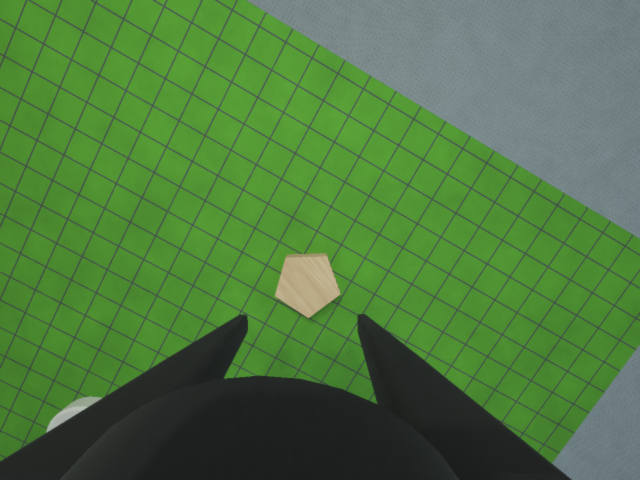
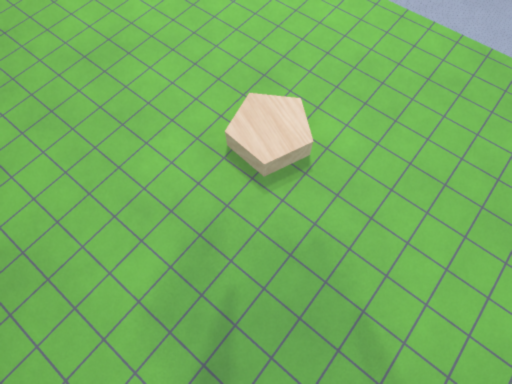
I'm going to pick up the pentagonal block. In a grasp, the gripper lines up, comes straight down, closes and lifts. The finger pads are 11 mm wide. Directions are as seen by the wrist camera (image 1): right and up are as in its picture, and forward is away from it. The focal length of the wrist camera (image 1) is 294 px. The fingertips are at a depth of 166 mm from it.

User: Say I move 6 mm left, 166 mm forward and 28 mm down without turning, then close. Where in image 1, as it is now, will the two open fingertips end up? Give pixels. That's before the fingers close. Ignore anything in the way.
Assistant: (278, 306) and (333, 306)

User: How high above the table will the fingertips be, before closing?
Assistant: 8 mm

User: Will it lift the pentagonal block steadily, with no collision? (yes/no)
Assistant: no

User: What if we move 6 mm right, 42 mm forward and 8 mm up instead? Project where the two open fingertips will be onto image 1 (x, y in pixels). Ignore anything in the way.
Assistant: (271, 294) and (358, 294)

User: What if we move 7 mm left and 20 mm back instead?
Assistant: (223, 334) and (347, 333)
